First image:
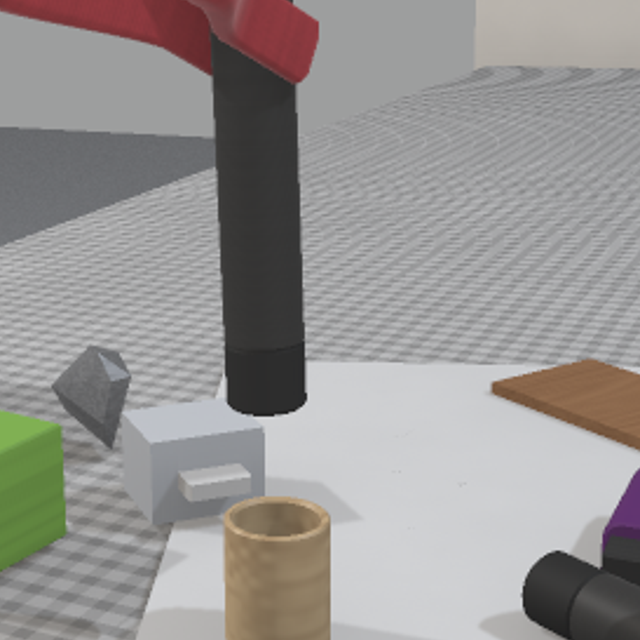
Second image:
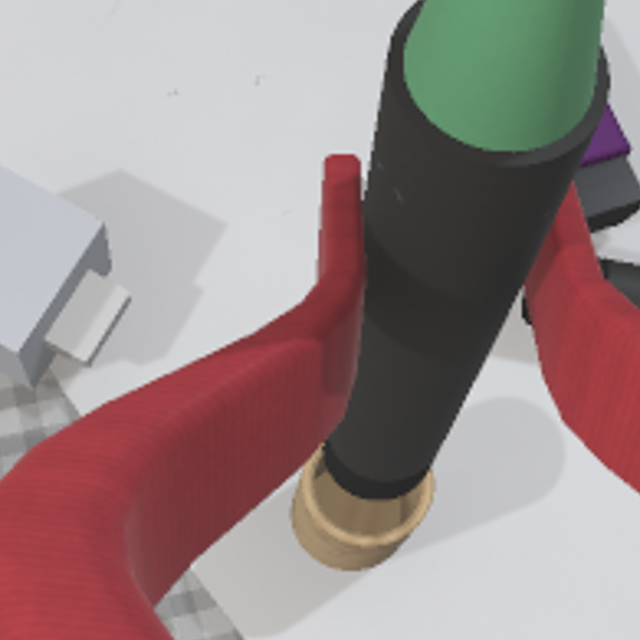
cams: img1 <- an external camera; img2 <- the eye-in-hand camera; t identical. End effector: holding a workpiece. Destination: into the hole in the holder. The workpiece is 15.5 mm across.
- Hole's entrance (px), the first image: (276, 516)
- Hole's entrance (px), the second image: (368, 481)
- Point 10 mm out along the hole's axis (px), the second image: (377, 467)
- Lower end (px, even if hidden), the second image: (377, 450)
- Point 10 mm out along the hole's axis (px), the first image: (276, 469)
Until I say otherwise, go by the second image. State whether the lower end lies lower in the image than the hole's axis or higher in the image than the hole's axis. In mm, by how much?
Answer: 0.8 mm lower
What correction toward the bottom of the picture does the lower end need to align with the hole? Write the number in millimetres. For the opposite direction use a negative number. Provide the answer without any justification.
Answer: -0.8
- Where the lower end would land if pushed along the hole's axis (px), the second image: (358, 486)
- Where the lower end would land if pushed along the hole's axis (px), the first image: (267, 515)
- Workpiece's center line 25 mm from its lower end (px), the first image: (261, 280)
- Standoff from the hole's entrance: 23.0 mm
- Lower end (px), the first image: (266, 405)
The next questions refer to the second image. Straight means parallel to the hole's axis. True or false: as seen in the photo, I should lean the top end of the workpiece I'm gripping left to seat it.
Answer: False
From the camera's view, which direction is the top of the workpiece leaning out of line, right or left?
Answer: Left
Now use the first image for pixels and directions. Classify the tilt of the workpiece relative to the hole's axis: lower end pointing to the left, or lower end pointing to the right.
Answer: Right
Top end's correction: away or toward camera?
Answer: toward
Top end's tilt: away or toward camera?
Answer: away
